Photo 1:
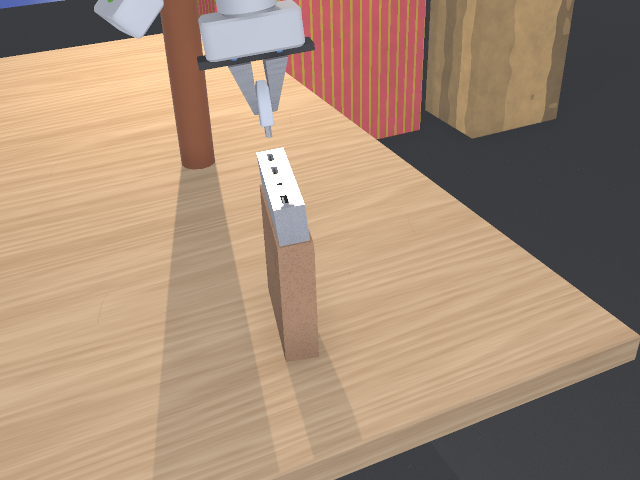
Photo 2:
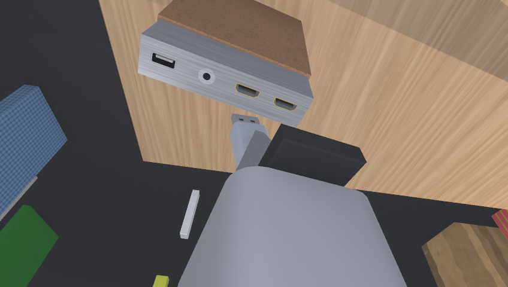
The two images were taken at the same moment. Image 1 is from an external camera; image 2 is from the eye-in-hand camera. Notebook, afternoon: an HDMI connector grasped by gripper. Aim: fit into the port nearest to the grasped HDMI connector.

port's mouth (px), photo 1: (274, 170)
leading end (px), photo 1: (269, 136)
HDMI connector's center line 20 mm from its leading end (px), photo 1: (265, 111)
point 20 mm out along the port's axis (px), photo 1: (271, 148)
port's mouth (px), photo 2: (247, 91)
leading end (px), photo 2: (243, 118)
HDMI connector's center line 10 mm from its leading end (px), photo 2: (247, 131)
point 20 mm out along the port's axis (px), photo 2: (244, 108)
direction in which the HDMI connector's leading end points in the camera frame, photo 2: [-0.22, -0.71, 0.66]
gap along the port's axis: 0.030 m
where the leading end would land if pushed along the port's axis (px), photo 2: (247, 91)
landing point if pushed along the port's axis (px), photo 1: (274, 170)
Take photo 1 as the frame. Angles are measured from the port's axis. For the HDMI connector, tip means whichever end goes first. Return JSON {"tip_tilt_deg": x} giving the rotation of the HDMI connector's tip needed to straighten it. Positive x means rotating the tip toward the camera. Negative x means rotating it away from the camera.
{"tip_tilt_deg": -17}
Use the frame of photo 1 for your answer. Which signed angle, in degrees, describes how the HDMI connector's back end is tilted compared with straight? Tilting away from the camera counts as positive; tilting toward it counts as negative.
+17°
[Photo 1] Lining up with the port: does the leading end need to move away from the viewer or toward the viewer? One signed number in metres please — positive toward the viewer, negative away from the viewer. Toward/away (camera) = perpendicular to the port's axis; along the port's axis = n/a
0.000
